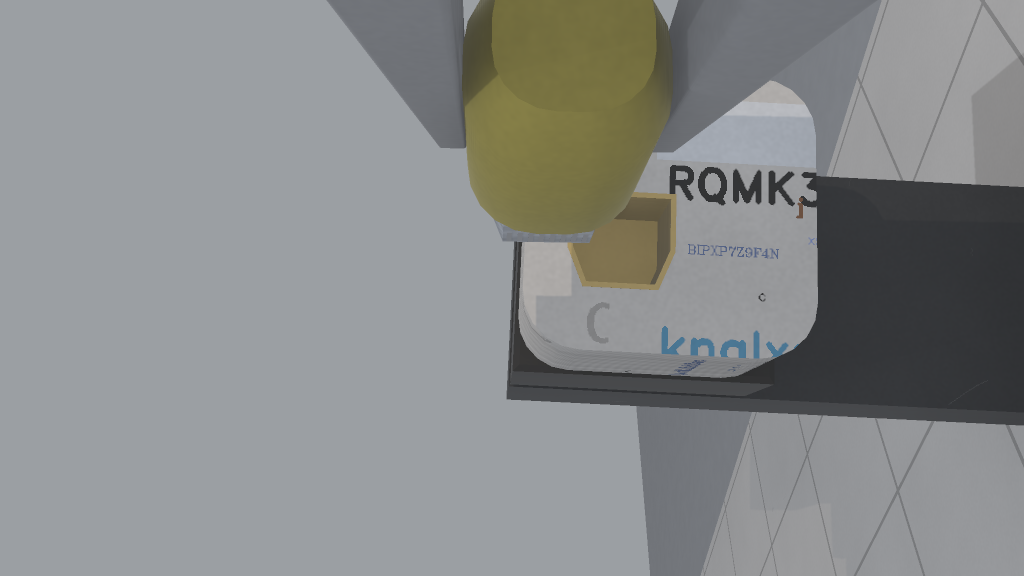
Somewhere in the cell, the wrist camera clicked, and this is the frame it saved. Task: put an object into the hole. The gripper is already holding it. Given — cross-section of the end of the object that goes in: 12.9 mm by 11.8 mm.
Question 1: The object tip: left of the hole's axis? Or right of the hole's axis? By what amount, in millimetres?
Left, 12.0 mm

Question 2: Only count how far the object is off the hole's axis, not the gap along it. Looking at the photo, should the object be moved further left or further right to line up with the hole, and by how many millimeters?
Further right, 12.0 mm

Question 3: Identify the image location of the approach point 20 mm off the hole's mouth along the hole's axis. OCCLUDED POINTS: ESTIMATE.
x=643, y=197

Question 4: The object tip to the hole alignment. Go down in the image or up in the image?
Up

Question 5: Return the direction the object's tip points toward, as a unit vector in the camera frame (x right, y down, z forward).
[-0.02, 0.20, 0.98]

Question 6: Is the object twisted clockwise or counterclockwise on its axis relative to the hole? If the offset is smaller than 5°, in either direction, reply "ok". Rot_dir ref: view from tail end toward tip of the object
ok

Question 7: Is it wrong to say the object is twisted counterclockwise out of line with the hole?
No

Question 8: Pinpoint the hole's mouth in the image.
x=621, y=239

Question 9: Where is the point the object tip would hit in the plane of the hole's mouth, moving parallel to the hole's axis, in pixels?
x=534, y=256

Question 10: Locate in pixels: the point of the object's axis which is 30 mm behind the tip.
x=567, y=72

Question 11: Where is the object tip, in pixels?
x=546, y=188
